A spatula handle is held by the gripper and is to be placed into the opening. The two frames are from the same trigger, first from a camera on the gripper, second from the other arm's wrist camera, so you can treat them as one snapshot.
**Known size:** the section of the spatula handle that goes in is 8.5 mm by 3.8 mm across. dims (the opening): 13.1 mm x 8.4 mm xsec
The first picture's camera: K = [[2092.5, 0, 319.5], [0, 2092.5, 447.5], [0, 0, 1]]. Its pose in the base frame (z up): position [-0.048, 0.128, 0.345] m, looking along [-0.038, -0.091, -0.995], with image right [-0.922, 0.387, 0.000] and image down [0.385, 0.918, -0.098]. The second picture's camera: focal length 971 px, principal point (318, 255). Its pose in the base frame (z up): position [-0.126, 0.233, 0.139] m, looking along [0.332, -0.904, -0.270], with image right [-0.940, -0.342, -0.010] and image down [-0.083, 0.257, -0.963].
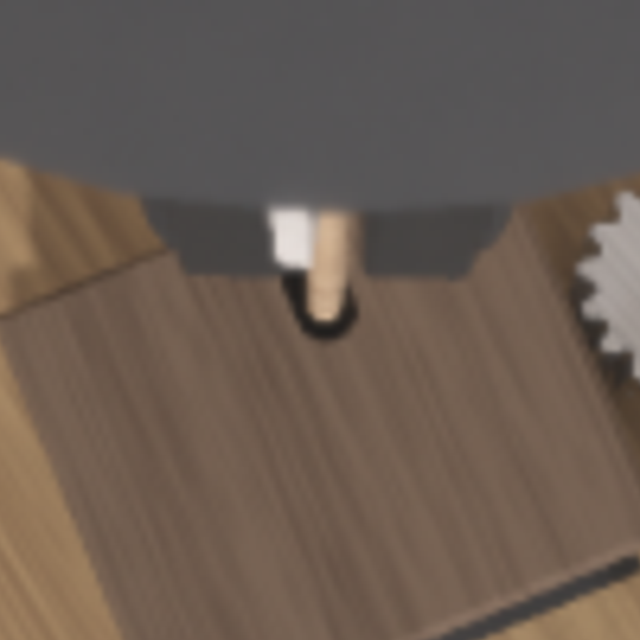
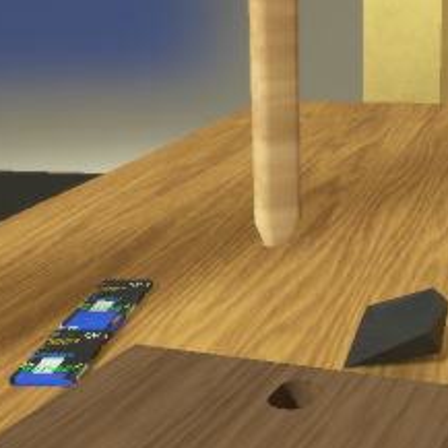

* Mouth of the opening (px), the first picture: (319, 294)
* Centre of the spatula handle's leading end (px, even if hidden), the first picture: (328, 290)
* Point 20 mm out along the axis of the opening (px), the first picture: (319, 267)
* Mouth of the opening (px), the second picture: (295, 394)
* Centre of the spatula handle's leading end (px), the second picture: (278, 243)
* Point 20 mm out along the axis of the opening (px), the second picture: (293, 287)
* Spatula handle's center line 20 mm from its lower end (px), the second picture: (276, 123)
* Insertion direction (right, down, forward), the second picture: [0.01, 0.96, 0.27]
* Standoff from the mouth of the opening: 29.0 mm
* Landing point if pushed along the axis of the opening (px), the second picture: (282, 403)
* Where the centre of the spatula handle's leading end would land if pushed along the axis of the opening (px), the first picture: (327, 328)

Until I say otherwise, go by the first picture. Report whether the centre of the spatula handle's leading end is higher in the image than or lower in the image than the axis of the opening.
Lower

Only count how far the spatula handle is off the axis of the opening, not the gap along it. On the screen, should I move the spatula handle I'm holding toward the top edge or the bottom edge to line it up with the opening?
top

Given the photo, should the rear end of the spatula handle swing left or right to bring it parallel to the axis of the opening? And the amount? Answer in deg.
0 deg

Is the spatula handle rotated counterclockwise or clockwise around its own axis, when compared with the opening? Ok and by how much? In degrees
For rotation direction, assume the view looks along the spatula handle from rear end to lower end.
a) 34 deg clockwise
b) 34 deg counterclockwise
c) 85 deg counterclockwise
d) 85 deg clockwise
a

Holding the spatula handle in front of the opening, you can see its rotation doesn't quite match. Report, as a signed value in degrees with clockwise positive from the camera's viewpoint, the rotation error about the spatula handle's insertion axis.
+34 degrees

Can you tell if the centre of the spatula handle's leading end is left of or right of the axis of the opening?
Right

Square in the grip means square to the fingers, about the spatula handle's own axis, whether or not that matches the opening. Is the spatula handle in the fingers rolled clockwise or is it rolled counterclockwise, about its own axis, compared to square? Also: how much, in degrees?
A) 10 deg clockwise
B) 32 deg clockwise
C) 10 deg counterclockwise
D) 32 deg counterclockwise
A
